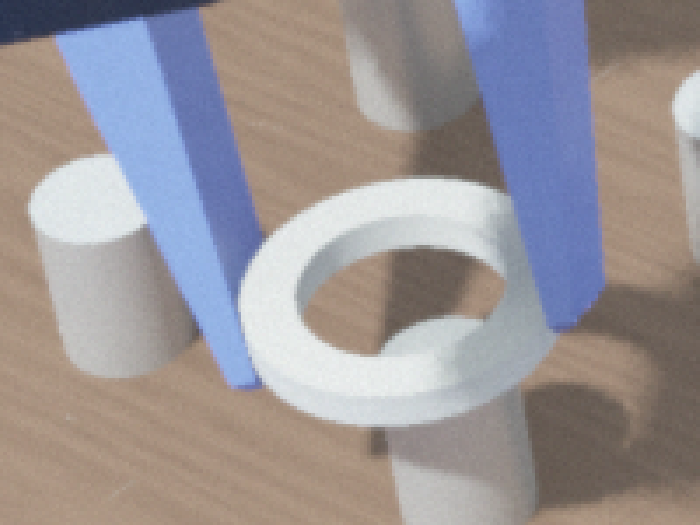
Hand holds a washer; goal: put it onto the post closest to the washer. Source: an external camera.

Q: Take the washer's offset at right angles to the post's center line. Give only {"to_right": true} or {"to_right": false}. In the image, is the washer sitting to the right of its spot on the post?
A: {"to_right": false}
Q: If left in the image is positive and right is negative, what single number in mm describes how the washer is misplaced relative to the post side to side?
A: +3.8 mm
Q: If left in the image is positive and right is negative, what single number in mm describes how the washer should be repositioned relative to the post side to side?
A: -3.8 mm
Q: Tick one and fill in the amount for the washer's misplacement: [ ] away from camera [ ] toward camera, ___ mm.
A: Away from camera, 1.2 mm
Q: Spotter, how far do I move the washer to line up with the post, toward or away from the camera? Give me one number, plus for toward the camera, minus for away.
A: +1.2 mm
